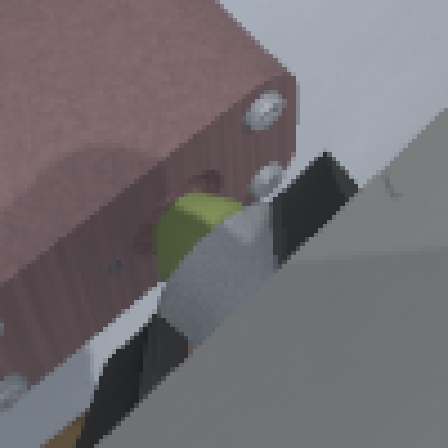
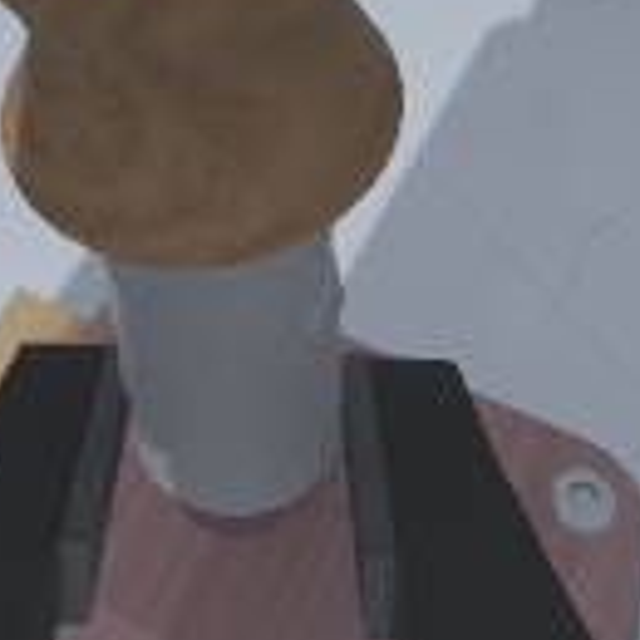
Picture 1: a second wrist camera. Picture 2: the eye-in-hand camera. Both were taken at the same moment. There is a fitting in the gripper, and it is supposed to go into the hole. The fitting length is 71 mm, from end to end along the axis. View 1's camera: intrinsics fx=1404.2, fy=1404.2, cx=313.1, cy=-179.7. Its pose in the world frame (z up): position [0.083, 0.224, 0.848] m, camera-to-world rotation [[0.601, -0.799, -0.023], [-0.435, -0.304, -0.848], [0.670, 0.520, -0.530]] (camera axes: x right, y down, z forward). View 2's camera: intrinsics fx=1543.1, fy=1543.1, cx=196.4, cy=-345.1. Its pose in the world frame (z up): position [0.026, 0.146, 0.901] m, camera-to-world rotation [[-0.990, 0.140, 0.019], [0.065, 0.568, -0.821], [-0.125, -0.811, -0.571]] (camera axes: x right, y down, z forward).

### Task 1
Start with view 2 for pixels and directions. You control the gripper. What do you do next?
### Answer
It's lined up and straight, so push it straight in.

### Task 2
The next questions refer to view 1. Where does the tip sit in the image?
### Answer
(178, 214)

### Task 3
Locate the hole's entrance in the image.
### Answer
(178, 214)

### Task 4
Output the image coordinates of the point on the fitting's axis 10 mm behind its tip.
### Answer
(234, 278)

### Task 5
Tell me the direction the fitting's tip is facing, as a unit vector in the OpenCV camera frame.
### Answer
[-0.67, -0.57, 0.47]

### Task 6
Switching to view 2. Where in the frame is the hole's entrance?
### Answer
(244, 456)

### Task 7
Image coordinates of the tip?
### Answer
(244, 460)

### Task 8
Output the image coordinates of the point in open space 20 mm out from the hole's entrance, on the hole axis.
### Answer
(226, 300)

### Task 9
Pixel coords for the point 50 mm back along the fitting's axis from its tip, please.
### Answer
(189, 8)

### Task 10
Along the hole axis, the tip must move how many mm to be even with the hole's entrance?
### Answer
0 mm

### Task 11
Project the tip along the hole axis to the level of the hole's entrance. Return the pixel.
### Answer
(244, 461)

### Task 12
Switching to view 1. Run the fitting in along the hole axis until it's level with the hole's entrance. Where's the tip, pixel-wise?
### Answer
(177, 214)
